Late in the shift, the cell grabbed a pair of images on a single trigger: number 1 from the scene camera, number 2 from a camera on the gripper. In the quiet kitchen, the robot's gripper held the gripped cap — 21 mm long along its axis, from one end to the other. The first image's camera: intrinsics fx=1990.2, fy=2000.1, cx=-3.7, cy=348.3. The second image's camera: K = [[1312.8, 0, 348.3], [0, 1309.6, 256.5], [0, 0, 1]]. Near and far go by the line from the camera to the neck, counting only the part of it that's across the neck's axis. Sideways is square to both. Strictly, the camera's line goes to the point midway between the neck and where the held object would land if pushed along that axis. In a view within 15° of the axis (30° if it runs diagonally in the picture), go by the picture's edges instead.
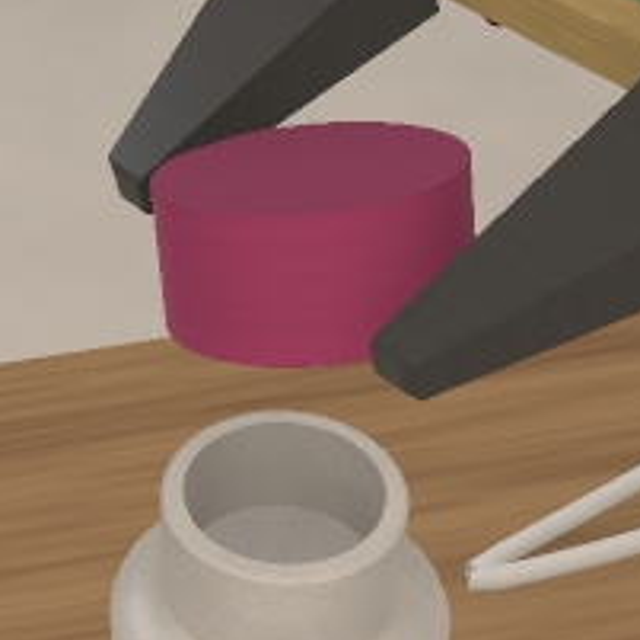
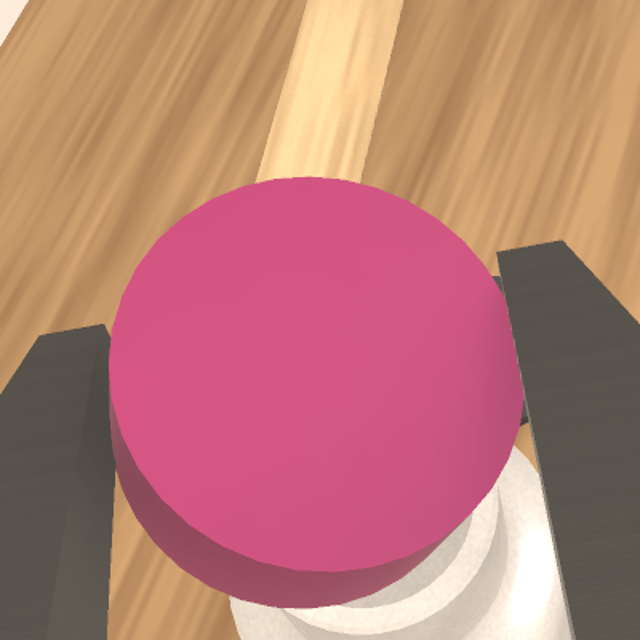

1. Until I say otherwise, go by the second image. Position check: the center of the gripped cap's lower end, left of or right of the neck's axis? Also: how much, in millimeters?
3.4 mm left
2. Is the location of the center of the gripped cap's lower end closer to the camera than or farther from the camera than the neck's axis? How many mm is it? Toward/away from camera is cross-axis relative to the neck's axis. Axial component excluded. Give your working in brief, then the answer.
The second image: leading end at x=297, y=422, neck at x=365, y=500
The first image: leading end at x=320, y=309, neck at x=284, y=490
Let g be the gap along the axis, d the offset away from the second image's camera, and s the offset to the right in the second image
s ≈ -3.4 mm
In the second image it looks 11.8 mm out along the axis: 0.38 g + 0.92 d + 0.02 s = 11.8
In the first image it looks 25.7 mm out along the axis: 0.72 g - 0.63 d + 0.31 s = 25.7
Solving: g = 35.6 mm, d = -1.8 mm
So: 1.8 mm closer
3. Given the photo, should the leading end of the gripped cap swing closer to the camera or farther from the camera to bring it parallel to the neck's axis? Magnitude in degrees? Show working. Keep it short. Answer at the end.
Leading end at x=297, y=422
20 mm back along its center line: x=320, y=364
If it were straight, that would be at x=257, y=347
The difference has a component of 38.2 px closer to the camera
At about 8.23 px/mm, that's 38.2 / 8.23 = 4.6 mm
Its upper end leans asin(4.6 / 20) = 13° that way, so its leading end points farther from the camera
So: 13° closer
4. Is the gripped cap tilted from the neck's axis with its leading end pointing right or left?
left
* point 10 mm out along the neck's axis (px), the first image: x=286, y=442
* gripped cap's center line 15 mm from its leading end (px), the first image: x=311, y=208
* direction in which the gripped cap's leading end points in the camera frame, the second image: [-0.16, 0.42, 0.90]
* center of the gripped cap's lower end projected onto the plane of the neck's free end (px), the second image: x=349, y=522
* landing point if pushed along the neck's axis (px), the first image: x=309, y=491
